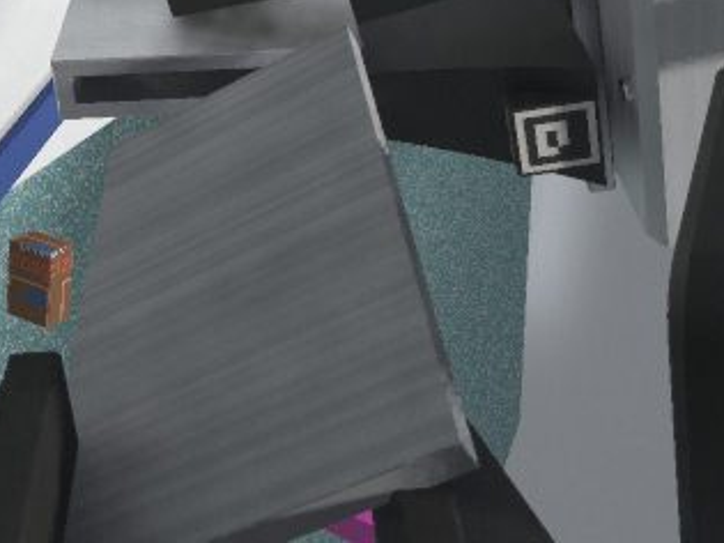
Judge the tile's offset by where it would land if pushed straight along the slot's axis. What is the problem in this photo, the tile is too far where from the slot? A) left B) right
B

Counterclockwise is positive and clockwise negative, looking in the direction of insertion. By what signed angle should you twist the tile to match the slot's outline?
-28.3°

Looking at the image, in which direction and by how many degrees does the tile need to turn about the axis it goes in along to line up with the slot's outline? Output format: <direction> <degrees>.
clockwise 28.3

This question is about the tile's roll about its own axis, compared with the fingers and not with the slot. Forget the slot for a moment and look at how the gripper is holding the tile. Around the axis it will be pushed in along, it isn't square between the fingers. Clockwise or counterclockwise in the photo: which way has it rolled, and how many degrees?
counterclockwise, 28.3 degrees

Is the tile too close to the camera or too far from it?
Too close
